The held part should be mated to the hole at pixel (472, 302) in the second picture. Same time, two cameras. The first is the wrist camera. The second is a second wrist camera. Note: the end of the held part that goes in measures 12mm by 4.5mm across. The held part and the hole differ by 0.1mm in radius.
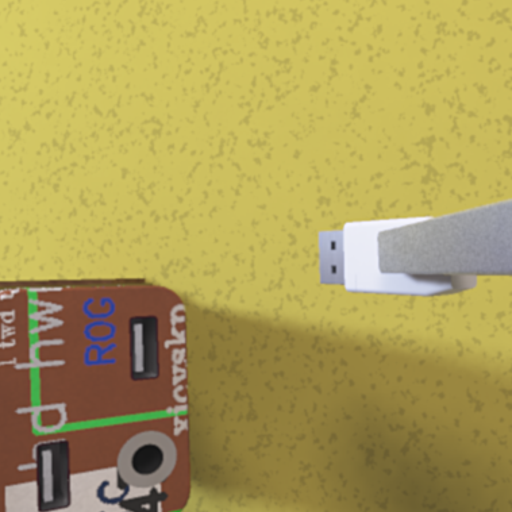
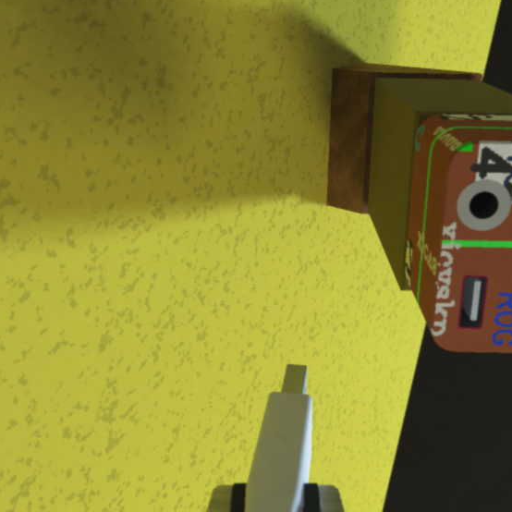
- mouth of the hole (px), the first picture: (144, 347)
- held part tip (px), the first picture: (326, 257)
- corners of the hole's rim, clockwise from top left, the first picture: (130, 318), (155, 317), (157, 376), (132, 379)
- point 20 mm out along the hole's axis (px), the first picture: (170, 356)
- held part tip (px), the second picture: (296, 388)
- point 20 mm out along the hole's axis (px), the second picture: (505, 353)
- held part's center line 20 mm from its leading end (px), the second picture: (285, 451)
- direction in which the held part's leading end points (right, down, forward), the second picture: [0.13, -0.22, 0.97]
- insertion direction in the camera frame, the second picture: [0.00, -0.26, 0.97]
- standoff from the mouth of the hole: 6.7 mm
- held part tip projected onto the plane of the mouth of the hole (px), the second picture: (295, 370)
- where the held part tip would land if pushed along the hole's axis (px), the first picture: (313, 258)

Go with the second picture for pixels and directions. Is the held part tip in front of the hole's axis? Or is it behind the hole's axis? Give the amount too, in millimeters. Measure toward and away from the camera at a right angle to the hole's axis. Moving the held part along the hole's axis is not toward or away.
4.7 mm behind

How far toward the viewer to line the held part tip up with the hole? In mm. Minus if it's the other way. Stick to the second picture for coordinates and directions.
4.7

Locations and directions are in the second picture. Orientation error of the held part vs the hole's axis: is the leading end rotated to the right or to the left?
right

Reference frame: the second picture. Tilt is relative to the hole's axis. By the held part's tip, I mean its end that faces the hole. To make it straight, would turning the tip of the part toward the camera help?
Yes

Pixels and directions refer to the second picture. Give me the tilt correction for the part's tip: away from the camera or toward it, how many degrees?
Toward the camera, 4°

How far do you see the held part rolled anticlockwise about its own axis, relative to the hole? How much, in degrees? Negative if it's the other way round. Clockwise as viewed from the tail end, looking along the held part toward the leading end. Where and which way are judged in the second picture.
1
